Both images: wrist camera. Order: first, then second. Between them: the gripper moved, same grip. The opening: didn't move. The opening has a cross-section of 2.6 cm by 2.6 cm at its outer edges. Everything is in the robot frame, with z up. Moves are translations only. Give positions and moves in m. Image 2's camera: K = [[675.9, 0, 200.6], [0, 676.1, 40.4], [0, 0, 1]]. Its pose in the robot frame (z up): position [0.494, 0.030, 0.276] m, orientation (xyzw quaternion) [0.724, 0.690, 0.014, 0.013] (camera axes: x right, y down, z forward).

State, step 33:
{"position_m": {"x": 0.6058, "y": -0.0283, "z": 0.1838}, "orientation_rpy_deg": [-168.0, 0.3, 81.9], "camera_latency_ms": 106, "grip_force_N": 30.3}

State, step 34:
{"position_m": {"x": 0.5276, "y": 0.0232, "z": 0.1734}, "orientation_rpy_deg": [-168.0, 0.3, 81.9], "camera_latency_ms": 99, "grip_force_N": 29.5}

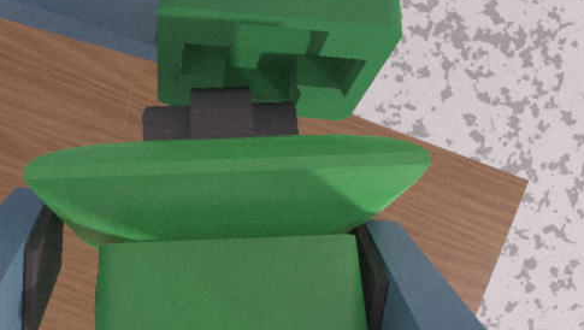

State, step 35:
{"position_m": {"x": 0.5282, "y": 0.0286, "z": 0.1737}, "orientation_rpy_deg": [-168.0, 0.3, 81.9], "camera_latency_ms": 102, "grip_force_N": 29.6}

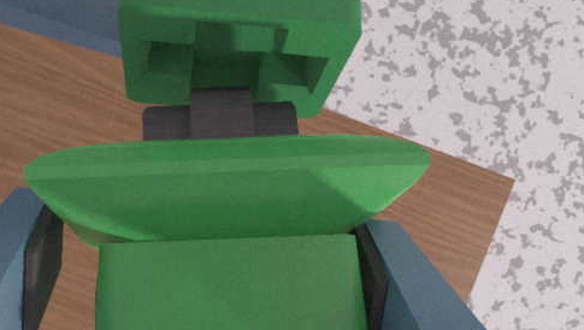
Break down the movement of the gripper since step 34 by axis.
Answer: {"x": 0.0006, "y": 0.0054, "z": 0.0003}
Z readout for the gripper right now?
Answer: 0.1737
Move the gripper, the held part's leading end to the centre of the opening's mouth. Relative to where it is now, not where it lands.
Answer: {"x": -0.0066, "y": 0.0021, "z": -0.0001}
